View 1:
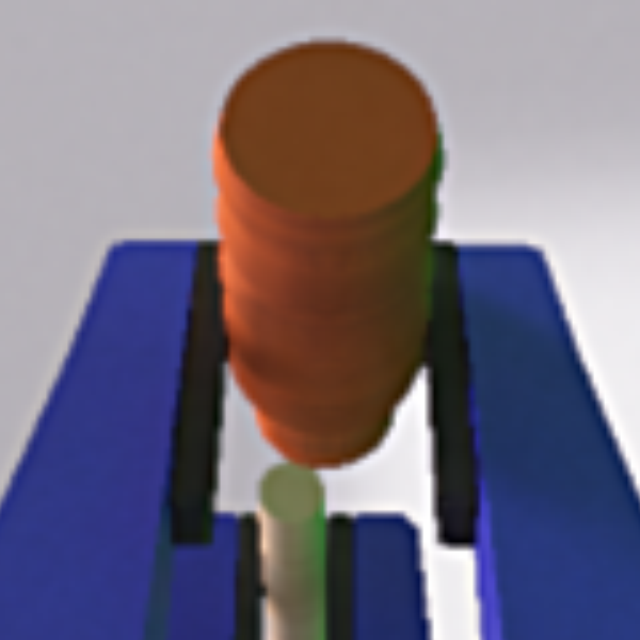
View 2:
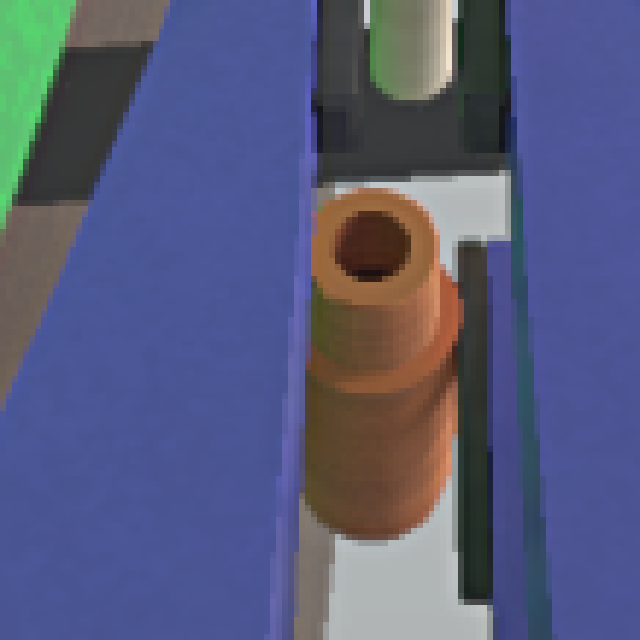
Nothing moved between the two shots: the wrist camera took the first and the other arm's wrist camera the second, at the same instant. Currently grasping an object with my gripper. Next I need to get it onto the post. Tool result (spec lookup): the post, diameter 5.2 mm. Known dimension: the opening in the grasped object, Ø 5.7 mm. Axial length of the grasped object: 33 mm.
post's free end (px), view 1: (291, 491)
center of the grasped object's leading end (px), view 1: (325, 405)
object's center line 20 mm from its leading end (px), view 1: (327, 253)
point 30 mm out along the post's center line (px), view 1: (281, 294)
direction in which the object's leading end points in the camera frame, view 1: [-0.03, 0.59, 0.80]
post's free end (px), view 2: (411, 67)
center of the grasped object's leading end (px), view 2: (371, 245)
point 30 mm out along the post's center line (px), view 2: (411, 309)
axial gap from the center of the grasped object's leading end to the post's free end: 18.1 mm
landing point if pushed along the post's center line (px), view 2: (367, 91)
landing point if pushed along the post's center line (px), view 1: (326, 514)
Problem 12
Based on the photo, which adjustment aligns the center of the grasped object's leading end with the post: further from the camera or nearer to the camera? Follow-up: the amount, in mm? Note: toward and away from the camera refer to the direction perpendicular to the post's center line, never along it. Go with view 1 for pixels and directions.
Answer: 2.0 mm further
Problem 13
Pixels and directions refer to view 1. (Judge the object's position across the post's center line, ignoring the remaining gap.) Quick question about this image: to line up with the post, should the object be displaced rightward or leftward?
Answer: It should be displaced leftward.
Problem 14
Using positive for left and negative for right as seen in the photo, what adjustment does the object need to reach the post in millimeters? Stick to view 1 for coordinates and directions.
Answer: +2.7 mm
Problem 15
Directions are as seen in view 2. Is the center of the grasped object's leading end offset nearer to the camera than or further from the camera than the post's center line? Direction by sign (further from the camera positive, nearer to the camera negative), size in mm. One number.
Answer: -1.9
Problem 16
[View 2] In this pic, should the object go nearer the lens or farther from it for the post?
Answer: Farther
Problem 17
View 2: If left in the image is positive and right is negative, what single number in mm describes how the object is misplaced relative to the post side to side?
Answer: +2.8 mm
